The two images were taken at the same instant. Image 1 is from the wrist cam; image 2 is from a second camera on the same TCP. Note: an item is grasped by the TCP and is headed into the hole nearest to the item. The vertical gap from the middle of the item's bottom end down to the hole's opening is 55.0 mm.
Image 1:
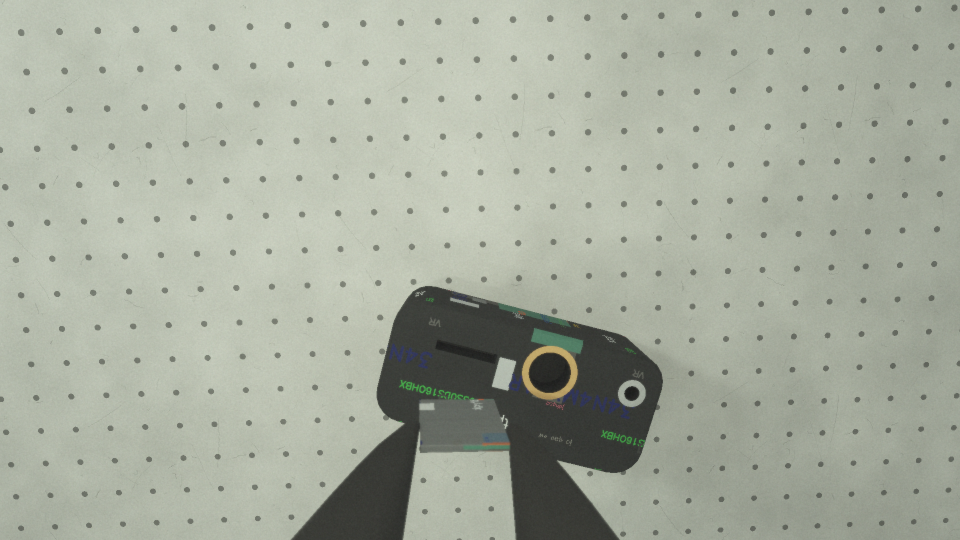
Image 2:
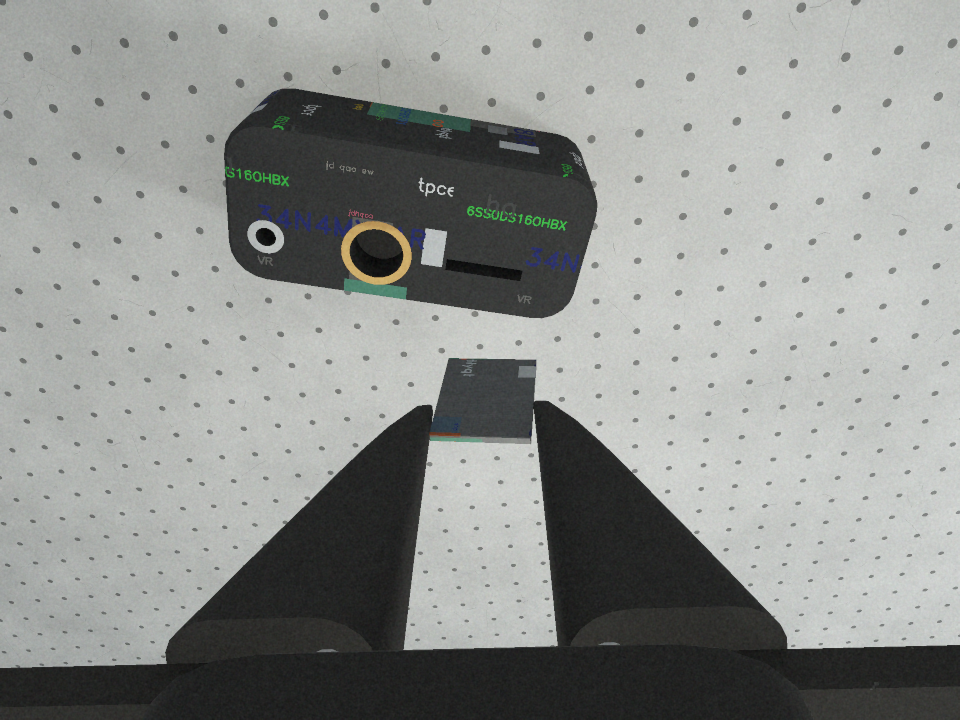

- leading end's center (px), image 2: [492, 361]
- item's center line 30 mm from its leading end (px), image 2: [480, 434]
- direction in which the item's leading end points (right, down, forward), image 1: [-0.12, -0.16, 0.98]
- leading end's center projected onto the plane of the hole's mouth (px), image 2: [491, 266]
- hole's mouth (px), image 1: [466, 351]
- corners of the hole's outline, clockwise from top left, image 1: [437, 339], [497, 354], [495, 364], [435, 348]
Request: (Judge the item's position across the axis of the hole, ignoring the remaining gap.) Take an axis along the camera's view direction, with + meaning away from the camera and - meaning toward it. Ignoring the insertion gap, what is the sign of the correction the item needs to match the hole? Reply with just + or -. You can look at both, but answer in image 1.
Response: -
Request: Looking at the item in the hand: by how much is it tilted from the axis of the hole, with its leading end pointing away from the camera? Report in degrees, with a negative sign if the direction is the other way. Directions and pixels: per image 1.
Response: -1
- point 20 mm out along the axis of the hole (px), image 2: [483, 300]
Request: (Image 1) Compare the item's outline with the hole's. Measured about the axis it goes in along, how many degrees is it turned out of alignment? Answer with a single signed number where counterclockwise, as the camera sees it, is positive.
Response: +13 degrees
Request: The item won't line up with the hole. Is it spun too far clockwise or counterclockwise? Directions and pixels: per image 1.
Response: It's spun 13° too far counterclockwise.
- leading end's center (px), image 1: [456, 402]
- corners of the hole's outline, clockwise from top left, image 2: [446, 258], [522, 270], [520, 281], [445, 269]
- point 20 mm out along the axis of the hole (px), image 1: [465, 366]
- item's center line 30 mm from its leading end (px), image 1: [465, 445]
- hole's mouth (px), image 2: [483, 270]
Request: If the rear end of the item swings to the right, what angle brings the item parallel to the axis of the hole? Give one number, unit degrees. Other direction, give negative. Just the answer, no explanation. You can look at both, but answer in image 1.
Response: -6
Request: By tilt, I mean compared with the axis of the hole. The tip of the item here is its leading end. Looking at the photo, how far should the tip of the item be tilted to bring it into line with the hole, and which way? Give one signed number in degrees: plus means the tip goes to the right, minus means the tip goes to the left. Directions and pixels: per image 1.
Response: 6°
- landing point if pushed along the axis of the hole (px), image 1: [460, 354]
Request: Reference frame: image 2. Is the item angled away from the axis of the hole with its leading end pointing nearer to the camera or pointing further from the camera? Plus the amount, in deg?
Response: further, 1°
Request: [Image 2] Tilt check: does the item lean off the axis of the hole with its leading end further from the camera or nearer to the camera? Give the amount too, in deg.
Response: further, 1°
